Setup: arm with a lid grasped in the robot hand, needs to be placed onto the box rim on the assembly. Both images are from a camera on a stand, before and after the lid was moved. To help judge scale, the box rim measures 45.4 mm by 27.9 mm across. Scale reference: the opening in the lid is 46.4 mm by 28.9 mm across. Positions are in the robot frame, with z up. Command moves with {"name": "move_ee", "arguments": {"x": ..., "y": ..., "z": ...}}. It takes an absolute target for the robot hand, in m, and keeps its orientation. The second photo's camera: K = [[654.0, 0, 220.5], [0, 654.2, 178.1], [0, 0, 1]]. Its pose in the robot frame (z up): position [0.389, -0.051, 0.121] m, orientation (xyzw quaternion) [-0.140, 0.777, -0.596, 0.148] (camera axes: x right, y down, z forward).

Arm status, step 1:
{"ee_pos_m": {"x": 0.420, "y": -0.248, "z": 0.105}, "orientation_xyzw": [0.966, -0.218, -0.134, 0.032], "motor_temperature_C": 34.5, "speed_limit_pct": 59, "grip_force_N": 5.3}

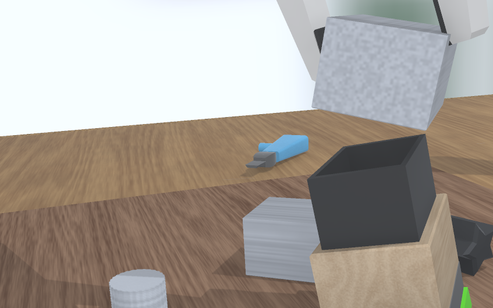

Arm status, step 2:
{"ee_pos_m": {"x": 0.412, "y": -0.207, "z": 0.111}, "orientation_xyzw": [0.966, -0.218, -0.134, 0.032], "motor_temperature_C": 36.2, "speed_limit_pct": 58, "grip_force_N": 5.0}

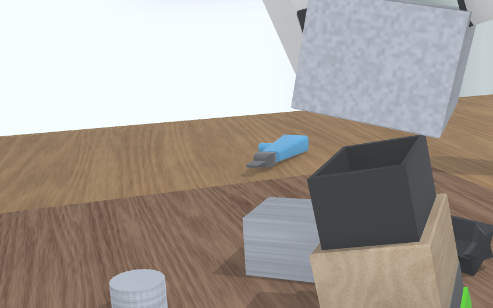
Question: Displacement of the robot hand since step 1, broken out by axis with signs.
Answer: {"x": -0.008, "y": 0.041, "z": 0.006}

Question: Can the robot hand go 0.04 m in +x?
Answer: {"name": "move_ee", "arguments": {"x": 0.452, "y": -0.207, "z": 0.111}}
